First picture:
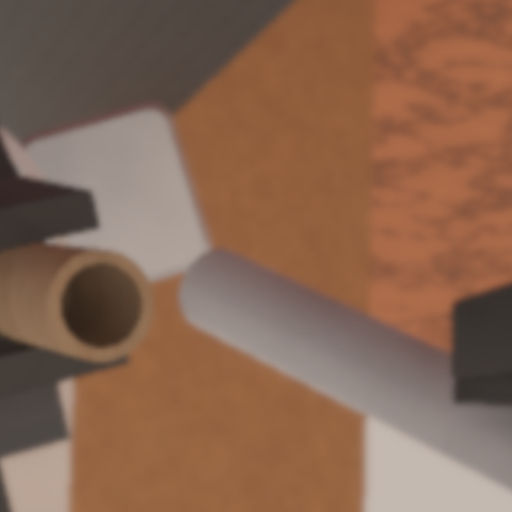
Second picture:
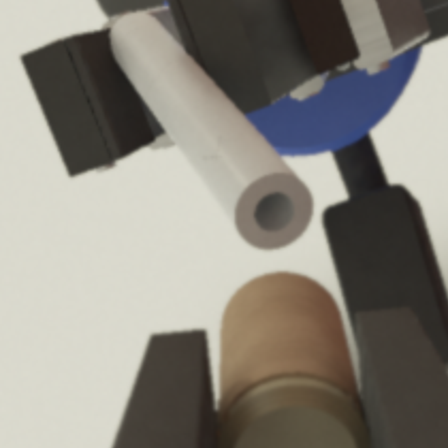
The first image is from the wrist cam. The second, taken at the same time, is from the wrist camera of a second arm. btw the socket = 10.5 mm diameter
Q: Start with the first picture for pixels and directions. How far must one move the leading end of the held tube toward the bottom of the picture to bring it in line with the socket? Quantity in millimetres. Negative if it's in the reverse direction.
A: 4.4

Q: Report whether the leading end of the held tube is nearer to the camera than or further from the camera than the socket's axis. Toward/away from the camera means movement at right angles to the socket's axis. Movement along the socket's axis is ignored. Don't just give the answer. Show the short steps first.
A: Tip at (214, 288), socket at (102, 305)
Gap along the axis ≈ 11.1 mm
Pushed straight in, it lands at (176, 282)
Its miss has a component of 70.4 px further from the camera
Scale that way ≈ 7.6 px/mm
Offset = 70.4 / 7.6 = 9.3 mm
Final answer: Further

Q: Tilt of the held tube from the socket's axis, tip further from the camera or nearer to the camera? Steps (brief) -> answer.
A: Tip at (214, 288)
30 mm back along its center line: (376, 368)
If it were straight, that would be at (335, 307)
The difference has a component of 57.3 px further from the camera
At about 8.21 px/mm, that's 57.3 / 8.21 = 7.0 mm
Its tail end leans asin(7.0 / 30) = 13° that way, so its tip points nearer to the camera
Final answer: Nearer
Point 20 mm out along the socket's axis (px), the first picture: (166, 318)
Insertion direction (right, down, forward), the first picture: [-0.53, -0.15, 0.84]
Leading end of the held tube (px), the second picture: (274, 212)
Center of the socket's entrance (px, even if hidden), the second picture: (281, 328)
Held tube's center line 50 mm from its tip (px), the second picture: (174, 86)
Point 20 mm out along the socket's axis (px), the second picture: (275, 268)
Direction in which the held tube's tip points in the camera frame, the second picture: [0.34, 0.41, -0.84]
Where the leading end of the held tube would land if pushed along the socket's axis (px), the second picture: (277, 241)
